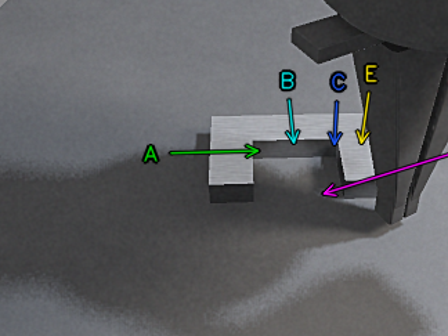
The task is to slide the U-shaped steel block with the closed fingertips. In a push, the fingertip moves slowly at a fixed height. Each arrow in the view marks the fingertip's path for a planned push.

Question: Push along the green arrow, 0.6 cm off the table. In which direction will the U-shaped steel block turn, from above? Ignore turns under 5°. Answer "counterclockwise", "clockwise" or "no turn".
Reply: no turn
